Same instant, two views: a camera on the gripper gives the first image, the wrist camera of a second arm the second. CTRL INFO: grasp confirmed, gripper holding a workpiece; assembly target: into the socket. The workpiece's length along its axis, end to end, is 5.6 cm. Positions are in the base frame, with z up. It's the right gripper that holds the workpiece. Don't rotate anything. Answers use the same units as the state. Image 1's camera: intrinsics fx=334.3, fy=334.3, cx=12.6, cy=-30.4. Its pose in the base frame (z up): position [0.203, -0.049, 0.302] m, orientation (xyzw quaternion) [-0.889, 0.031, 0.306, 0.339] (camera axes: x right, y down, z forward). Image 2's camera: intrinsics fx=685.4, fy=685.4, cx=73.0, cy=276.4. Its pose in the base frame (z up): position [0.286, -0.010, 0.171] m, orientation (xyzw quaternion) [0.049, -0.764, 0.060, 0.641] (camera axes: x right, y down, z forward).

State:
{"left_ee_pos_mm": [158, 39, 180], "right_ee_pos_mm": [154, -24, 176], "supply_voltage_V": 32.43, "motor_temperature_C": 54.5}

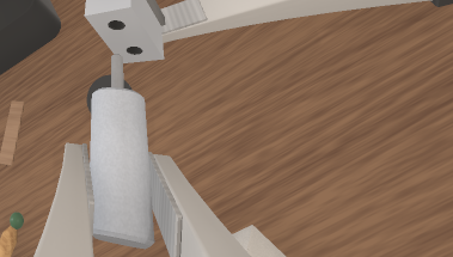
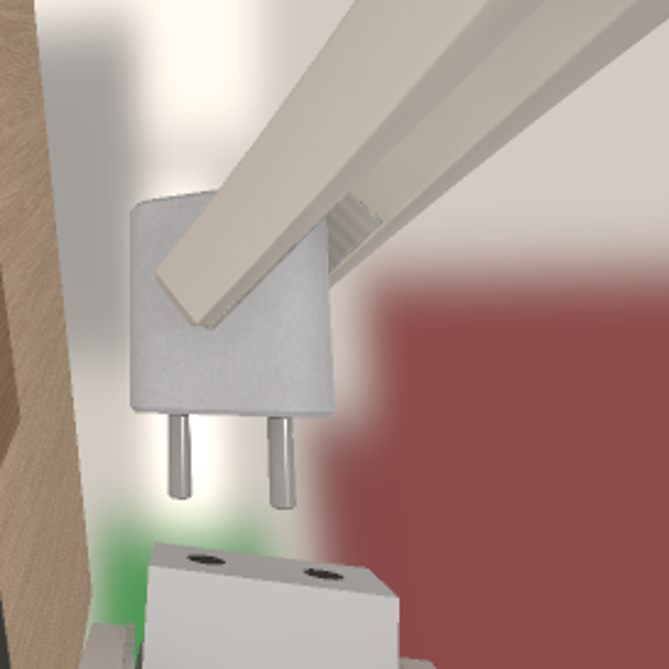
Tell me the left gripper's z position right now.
180 mm
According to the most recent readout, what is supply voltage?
32.43 V
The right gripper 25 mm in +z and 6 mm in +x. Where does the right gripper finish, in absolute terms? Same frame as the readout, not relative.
[160, -24, 201]
